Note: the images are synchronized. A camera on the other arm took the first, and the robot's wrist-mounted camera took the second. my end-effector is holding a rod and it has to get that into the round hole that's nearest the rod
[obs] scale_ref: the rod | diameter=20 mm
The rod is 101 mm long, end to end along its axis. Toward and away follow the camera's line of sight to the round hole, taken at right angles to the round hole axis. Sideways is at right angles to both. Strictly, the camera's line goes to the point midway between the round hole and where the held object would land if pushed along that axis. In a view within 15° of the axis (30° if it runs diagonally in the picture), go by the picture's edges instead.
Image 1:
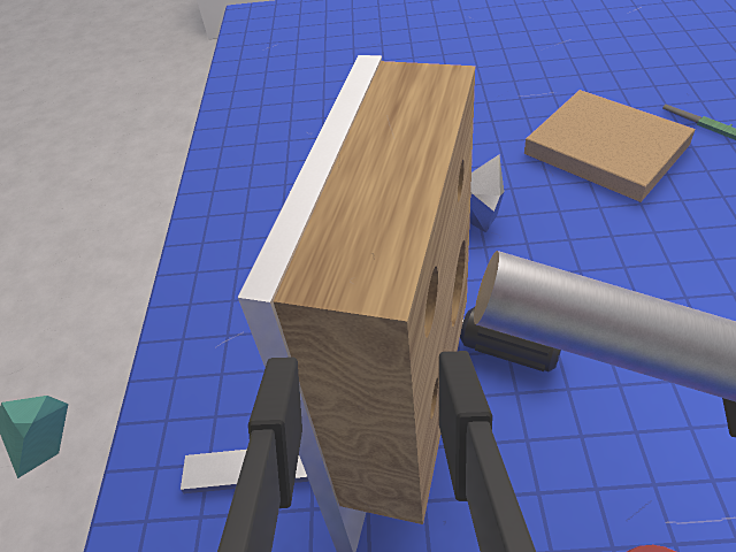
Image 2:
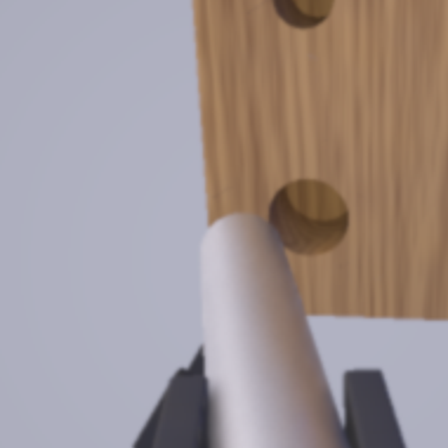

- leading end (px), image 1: (486, 287)
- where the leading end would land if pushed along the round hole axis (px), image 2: (254, 231)
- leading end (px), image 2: (241, 252)
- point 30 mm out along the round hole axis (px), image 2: (290, 261)
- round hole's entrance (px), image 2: (308, 218)
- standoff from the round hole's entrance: 15.4 mm
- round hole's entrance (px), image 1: (431, 301)
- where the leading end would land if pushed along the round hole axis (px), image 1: (427, 279)
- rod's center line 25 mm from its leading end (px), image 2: (249, 292)

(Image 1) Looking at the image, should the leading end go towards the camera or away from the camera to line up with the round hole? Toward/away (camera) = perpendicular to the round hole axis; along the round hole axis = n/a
away

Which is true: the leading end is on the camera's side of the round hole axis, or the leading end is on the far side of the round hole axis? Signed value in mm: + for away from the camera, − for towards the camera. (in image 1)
-13.5

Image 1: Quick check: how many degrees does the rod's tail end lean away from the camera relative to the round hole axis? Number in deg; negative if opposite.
+13

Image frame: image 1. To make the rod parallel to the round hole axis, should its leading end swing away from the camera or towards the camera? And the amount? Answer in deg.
13 degrees away
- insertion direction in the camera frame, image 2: [0.16, -0.37, 0.92]

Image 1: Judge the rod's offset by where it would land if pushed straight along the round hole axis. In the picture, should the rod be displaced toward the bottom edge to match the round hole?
Yes

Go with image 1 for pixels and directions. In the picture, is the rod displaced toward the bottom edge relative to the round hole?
No

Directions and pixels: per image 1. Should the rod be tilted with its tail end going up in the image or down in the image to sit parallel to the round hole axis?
up

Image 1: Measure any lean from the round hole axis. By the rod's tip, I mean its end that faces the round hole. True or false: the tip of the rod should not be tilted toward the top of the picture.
True
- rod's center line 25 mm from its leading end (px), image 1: (578, 314)
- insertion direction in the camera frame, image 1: [-0.97, -0.13, 0.23]

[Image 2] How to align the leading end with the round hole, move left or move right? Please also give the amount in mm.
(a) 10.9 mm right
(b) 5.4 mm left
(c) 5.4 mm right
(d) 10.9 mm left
a

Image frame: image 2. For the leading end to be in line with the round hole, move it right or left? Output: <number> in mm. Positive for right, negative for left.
+10.9
